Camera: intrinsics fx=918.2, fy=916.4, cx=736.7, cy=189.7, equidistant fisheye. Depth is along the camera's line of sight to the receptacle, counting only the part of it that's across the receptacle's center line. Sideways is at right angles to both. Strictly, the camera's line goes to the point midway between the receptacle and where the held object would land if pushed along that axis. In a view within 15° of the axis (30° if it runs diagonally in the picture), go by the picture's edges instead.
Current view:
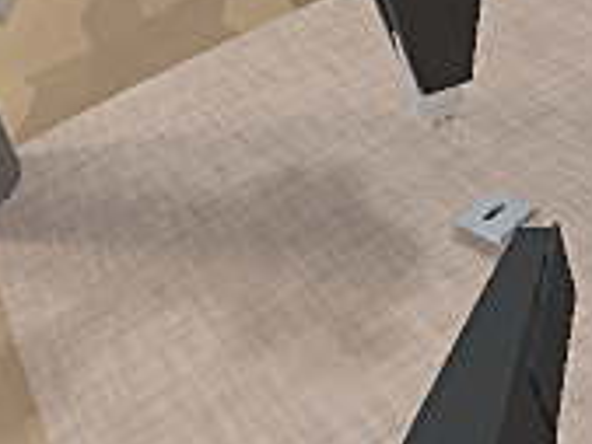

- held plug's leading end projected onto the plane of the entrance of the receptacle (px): [467, 234]
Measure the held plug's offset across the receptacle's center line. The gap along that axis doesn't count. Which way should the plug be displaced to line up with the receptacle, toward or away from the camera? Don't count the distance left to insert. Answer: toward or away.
away
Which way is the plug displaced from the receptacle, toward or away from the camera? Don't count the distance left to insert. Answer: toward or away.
toward
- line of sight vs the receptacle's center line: 52°
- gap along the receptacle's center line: 4.05 cm
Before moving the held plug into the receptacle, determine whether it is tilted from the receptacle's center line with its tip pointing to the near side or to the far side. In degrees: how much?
Unclear from this view: probably between 31° to the near side and 8° to the far side. A closer look or another angle would help.
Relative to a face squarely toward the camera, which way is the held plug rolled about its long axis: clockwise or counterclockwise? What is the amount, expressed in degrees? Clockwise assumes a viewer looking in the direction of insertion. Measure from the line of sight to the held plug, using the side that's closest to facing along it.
Unclear from this view: somewhere between 1° clockwise and 50° counterclockwise. I'd look again from closer, or from another side.
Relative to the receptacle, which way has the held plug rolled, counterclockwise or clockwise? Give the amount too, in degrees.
Unclear from this view: somewhere between 35° clockwise and 17° counterclockwise. I'd look again from closer, or from another side.
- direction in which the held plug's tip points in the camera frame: [0.01, 0.77, 0.63]
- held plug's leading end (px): [443, 127]
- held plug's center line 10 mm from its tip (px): [436, 98]
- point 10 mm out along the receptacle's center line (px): [488, 187]
